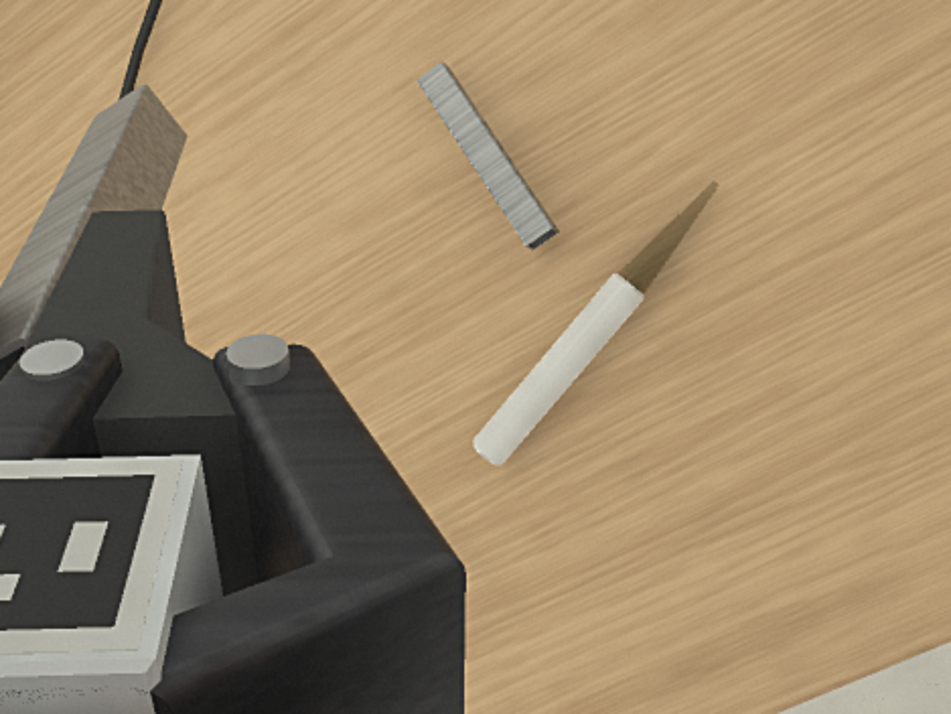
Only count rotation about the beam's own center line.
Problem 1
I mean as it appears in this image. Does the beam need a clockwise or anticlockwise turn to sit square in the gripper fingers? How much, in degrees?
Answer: 30.4° clockwise
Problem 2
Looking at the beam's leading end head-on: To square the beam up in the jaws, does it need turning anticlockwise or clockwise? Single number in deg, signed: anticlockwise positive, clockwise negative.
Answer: +30.4
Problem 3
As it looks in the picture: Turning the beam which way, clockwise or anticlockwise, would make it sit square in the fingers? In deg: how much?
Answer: 30.4° clockwise
